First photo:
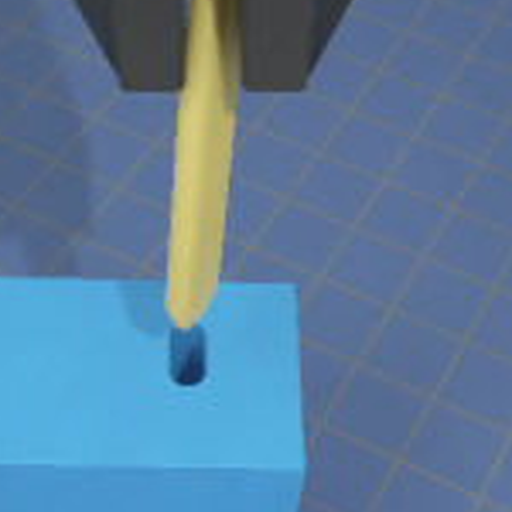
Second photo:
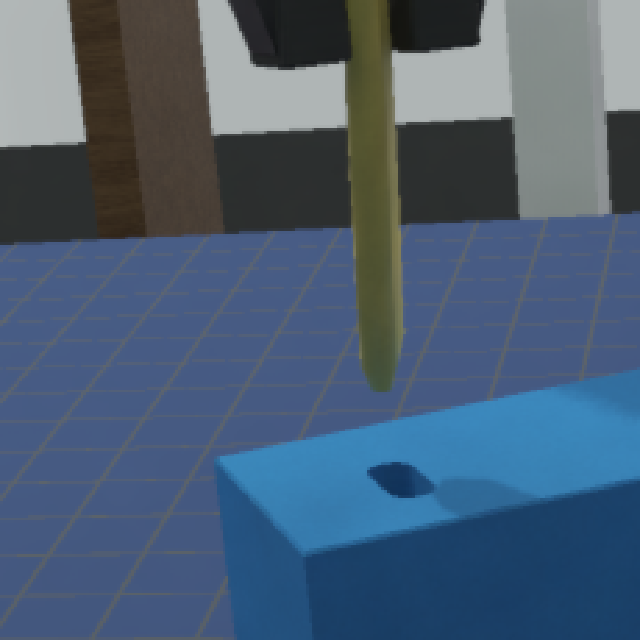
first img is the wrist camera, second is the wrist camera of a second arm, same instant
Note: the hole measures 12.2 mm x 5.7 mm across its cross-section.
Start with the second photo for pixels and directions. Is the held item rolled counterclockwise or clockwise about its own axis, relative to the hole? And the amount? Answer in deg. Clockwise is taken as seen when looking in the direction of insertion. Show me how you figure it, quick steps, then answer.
Across its lower end, its midline runs from (372, 377) to (394, 377)
Matched to the hole, that would run from (373, 380) to (394, 374)
So it's rolled about 28° clockwise
Answer: Clockwise, 28°
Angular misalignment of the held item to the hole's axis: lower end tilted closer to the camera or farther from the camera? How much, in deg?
Farther, 14°
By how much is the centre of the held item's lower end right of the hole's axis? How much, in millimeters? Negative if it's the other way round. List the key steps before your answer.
Lower end at (383, 377), hole at (401, 479)
Gap along the axis ≈ 12.0 mm
Pushed straight in, it lands at (392, 473)
Its miss has a component of 7.9 px left
Scale that way ≈ 8.54 px/mm
Offset = 7.9 / 8.54 = 0.9 mm
Answer: -0.9
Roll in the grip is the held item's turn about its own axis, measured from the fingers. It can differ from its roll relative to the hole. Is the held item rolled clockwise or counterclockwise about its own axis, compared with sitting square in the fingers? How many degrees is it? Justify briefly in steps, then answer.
Across its lower end, its midline runs from (372, 377) to (394, 377)
Square in the fingers, that would run from (373, 379) to (394, 374)
So it's rolled about 27° clockwise
Answer: Clockwise, 27°
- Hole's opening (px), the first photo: (187, 353)
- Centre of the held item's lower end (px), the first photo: (190, 316)
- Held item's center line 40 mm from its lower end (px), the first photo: (212, 52)
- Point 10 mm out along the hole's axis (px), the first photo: (189, 312)
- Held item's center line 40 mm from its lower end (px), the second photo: (368, 61)
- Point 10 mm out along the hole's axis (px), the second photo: (393, 399)
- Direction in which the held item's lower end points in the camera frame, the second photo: [0.07, 0.82, 0.56]
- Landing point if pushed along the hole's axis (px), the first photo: (188, 366)
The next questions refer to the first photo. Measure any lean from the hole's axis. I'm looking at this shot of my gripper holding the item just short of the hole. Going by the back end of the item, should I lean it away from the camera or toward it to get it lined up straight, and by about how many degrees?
Toward the camera, 14°
